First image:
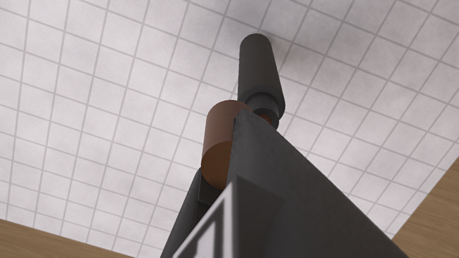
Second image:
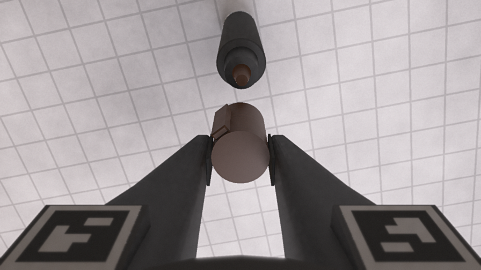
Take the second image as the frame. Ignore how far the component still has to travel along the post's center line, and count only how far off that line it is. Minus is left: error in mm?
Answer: -1.1 mm
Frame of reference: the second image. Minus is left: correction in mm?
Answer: 1.1 mm
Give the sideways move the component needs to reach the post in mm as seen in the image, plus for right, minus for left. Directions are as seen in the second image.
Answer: +1.1 mm
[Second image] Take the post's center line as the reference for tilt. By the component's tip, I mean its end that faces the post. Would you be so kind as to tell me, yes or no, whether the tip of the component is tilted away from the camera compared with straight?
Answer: Yes
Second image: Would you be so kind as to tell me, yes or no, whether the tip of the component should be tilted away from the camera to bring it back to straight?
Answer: No
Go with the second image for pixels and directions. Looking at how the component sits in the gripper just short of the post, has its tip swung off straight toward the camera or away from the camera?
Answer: Its tip has swung 2° away from the camera.
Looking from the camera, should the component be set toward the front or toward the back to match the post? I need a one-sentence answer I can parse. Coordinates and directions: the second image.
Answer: It should be set toward the front.
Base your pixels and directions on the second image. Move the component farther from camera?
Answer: No
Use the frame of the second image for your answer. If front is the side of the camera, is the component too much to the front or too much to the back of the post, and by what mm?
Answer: Too much to the back, 16.0 mm.
